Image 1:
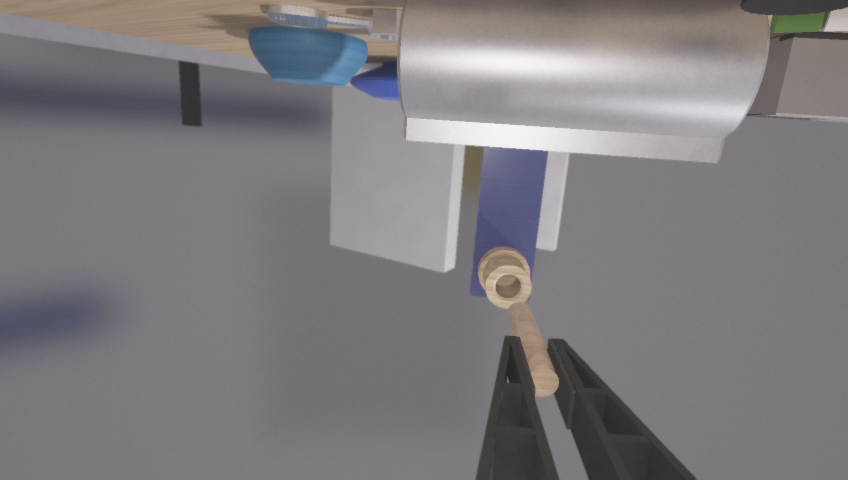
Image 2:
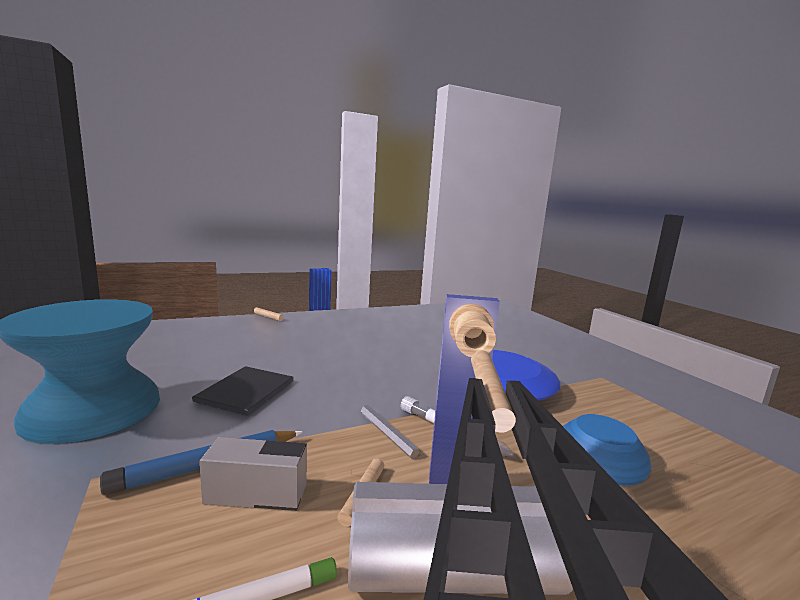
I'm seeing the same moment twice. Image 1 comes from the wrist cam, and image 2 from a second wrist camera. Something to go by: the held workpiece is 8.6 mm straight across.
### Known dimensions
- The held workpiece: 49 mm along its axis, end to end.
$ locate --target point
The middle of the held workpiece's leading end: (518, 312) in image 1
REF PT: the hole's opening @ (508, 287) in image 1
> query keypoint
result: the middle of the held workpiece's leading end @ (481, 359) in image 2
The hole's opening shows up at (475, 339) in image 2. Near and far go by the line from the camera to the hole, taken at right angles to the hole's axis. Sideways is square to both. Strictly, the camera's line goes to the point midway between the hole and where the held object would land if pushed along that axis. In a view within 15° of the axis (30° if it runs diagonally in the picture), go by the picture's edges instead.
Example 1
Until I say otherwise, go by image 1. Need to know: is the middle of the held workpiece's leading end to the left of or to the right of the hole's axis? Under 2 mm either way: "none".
none
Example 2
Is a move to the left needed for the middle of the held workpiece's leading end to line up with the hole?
yes
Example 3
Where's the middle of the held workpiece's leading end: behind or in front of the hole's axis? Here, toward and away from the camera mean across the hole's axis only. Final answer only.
behind
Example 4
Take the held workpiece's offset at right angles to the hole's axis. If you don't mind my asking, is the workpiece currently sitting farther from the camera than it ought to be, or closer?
farther
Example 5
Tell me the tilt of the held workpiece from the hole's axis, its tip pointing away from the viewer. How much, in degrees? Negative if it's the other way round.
0
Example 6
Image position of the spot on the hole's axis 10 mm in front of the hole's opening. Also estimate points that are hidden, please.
(511, 295)
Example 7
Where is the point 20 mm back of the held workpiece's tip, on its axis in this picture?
(526, 336)
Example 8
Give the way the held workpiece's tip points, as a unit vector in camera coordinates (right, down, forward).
[0.06, -0.24, 0.97]
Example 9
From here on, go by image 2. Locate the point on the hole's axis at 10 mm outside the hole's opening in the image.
(478, 346)
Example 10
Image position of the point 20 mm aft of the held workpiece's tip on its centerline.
(488, 380)
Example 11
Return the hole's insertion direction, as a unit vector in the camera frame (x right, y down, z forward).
[0.06, -0.24, 0.97]
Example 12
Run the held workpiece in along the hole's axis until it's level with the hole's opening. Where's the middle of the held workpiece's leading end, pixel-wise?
(473, 338)
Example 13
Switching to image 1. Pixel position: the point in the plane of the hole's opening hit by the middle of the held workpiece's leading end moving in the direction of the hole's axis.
(510, 288)
